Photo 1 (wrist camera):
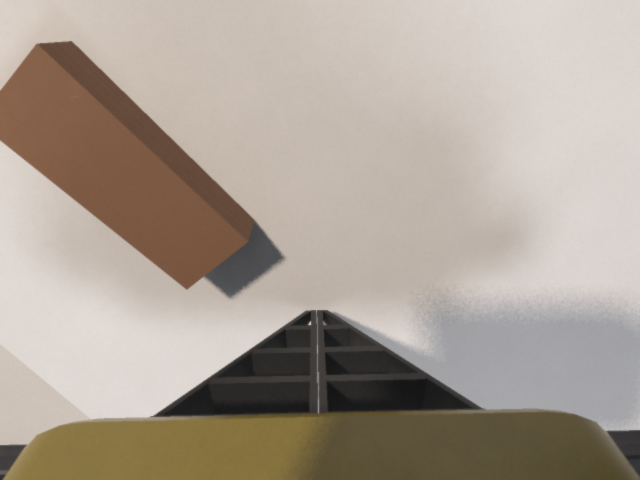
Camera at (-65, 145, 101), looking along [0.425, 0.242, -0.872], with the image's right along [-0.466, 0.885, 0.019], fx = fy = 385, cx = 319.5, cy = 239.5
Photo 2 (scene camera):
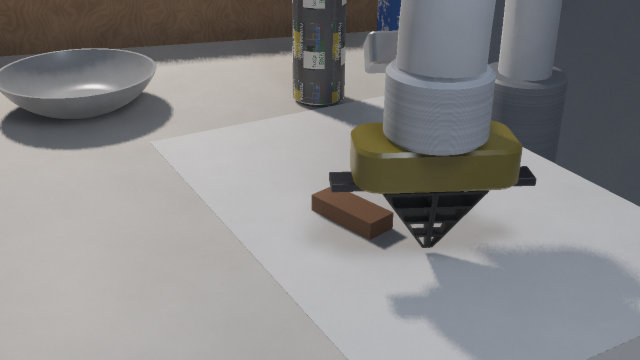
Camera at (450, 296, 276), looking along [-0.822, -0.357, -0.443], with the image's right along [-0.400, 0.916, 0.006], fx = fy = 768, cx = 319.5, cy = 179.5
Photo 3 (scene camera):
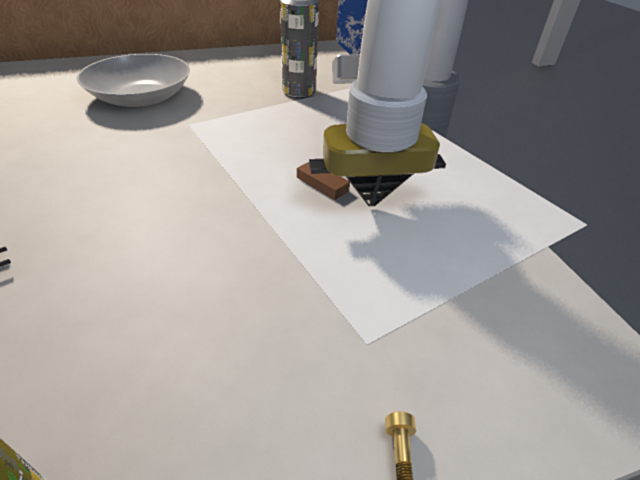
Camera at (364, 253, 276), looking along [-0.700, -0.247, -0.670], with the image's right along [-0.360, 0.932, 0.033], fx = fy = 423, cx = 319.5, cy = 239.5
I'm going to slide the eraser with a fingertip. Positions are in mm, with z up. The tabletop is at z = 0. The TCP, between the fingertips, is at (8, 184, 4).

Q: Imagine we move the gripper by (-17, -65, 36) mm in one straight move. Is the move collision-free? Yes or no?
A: Yes
